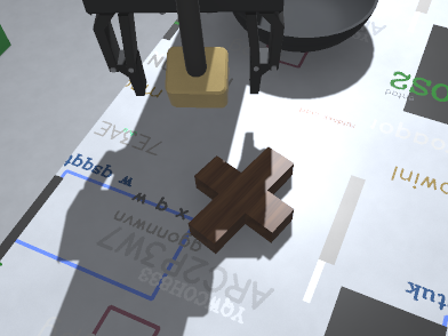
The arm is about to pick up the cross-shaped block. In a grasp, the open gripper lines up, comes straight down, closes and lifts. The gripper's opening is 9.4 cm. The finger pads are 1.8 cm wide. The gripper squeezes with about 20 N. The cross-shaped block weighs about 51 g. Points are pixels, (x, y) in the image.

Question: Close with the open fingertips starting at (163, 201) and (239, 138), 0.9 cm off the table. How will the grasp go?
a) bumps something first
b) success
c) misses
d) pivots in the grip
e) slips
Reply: b
